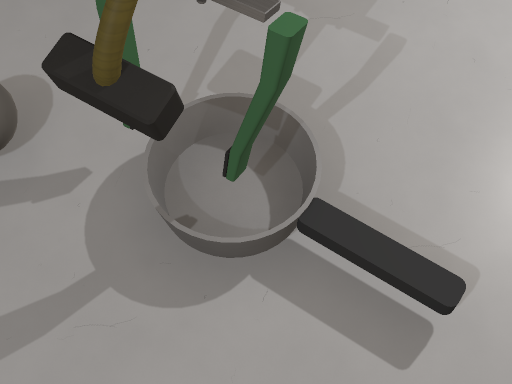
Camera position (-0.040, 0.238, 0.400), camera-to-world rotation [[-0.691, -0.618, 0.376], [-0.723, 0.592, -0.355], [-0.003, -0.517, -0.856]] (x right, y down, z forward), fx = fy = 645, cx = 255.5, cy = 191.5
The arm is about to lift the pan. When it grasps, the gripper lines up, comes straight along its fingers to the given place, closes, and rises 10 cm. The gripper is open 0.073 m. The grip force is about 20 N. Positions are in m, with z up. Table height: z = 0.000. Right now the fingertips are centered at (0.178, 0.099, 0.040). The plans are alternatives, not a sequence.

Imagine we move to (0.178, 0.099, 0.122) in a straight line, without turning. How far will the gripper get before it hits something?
All the way

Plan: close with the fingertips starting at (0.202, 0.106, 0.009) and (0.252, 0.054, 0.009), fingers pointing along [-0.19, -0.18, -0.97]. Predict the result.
A finger hits the pan on the way in.
